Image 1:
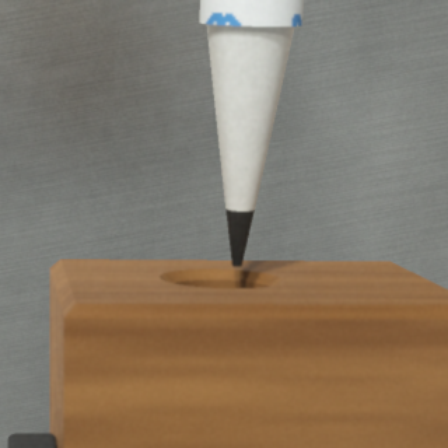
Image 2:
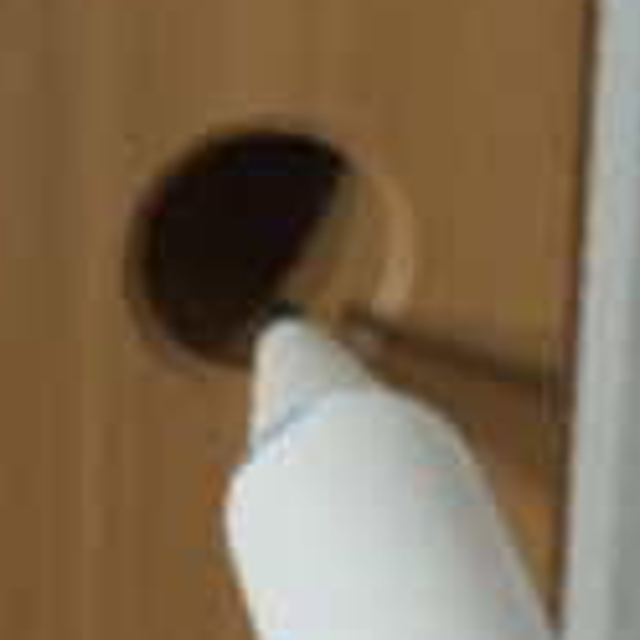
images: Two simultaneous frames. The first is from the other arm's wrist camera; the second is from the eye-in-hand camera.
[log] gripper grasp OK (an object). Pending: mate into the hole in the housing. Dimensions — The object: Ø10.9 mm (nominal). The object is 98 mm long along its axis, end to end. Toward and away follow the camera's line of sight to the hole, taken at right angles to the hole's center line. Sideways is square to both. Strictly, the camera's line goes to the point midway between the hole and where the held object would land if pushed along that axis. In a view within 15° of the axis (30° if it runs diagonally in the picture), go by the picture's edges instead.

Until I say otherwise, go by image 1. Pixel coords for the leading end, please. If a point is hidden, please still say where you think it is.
[236, 265]
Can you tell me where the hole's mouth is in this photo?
[221, 278]
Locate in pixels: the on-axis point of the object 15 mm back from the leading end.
[244, 129]
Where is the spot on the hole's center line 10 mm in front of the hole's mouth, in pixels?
[225, 188]
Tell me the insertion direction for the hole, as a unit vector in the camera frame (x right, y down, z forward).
[-0.02, 0.94, 0.33]
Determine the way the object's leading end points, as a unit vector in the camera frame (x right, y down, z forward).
[-0.02, 0.92, 0.40]
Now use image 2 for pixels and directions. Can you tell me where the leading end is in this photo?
[275, 305]
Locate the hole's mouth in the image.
[269, 260]
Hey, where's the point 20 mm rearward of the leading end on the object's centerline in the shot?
[336, 461]
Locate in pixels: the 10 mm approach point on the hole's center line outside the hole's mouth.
[314, 334]
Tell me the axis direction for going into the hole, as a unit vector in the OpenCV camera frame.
[-0.18, -0.47, 0.87]
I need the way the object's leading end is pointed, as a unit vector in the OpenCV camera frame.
[-0.11, -0.46, 0.88]
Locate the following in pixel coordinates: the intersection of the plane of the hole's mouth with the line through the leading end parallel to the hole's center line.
[269, 295]
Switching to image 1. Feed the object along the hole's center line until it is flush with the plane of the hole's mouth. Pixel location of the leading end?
[236, 278]
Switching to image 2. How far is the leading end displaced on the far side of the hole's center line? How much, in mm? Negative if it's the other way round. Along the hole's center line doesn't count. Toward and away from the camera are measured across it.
1.5
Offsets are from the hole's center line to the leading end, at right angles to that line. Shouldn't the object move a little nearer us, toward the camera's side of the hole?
Yes
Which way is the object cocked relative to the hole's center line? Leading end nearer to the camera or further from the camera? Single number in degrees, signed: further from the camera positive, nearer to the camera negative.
2
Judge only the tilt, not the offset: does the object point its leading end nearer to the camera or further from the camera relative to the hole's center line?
further
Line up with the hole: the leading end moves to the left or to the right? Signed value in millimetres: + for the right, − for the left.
0.8
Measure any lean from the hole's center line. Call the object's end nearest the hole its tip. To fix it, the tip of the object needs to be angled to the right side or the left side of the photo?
It needs to be angled to the left side.
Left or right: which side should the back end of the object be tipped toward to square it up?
Right
